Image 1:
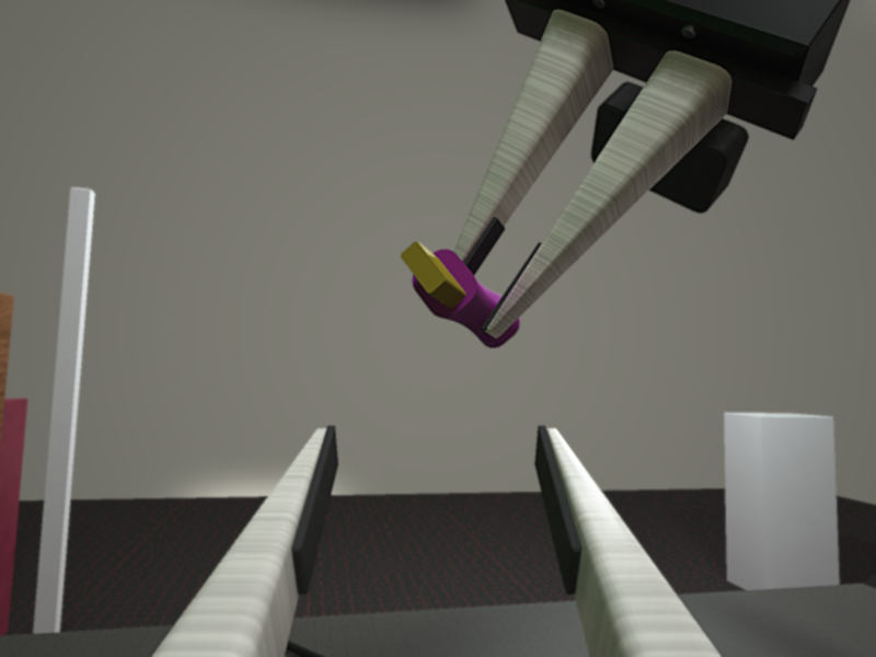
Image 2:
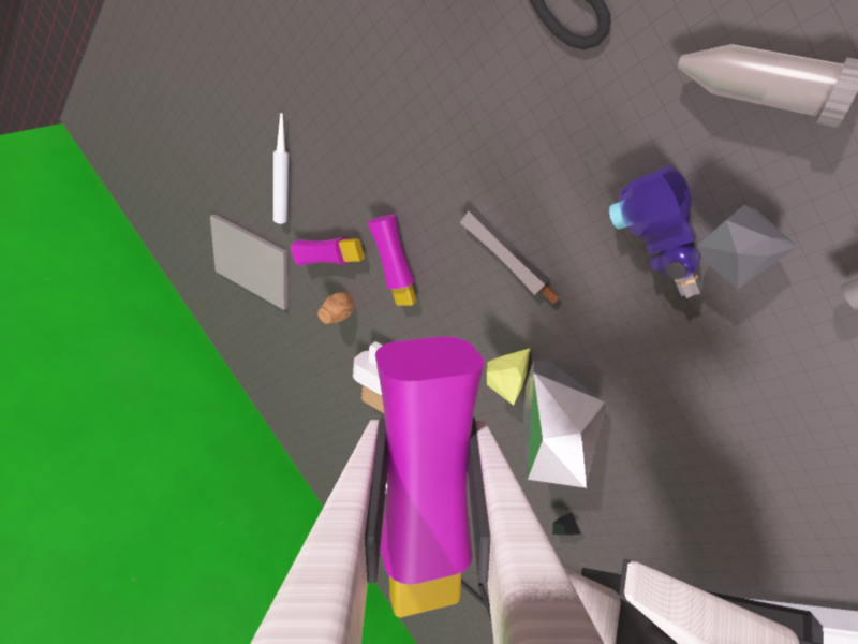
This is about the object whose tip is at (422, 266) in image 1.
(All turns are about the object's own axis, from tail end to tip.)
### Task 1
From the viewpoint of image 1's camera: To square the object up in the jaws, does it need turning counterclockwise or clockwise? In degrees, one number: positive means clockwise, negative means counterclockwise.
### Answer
-16
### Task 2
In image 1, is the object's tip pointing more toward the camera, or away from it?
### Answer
Toward
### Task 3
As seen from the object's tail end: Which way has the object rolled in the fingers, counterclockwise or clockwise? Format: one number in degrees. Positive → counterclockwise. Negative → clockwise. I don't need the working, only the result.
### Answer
16
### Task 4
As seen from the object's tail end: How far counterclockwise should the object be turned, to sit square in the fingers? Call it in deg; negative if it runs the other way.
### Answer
-16
